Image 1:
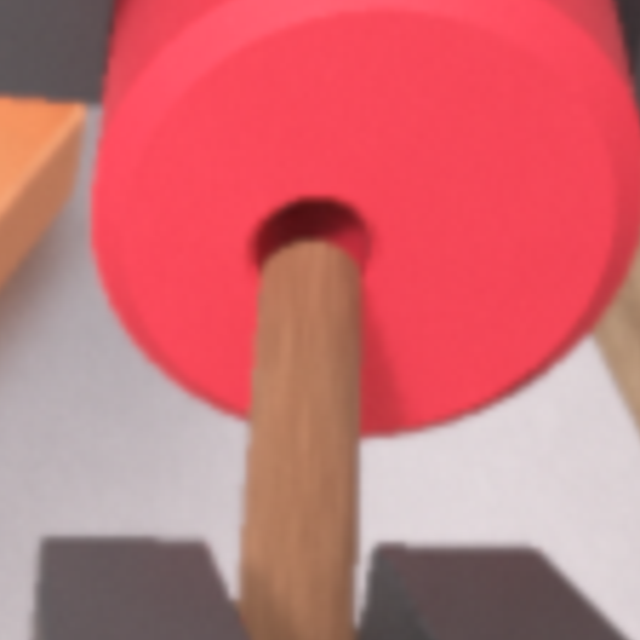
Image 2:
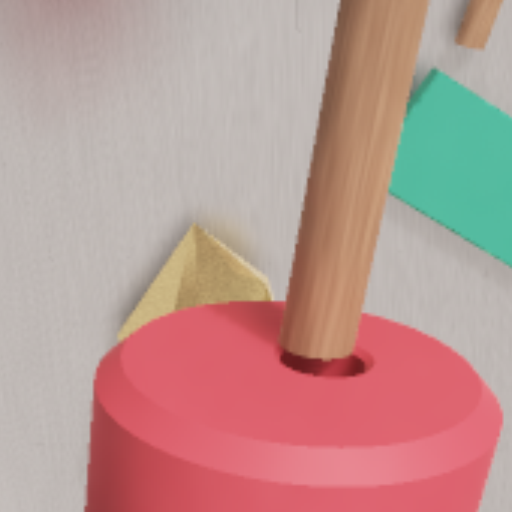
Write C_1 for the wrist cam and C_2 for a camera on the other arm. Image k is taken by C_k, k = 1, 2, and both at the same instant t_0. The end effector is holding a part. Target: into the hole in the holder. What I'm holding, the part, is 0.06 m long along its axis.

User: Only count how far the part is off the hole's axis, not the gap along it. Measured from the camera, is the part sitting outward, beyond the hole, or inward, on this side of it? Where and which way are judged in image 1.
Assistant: Outward
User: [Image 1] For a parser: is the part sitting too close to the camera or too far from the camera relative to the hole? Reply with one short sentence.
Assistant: It is too far from the camera.
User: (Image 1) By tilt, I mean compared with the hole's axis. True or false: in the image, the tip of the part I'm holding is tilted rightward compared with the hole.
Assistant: True
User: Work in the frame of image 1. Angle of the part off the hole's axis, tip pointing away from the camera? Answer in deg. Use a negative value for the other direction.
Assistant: -1
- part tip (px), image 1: (310, 286)
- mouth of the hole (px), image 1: (312, 255)
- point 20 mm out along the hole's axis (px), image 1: (313, 417)
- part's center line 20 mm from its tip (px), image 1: (302, 454)
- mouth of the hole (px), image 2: (323, 357)
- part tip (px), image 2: (315, 344)
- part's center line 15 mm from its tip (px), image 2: (347, 186)
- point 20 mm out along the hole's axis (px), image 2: (364, 139)
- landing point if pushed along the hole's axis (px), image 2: (315, 347)
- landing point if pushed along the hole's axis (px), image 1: (310, 284)
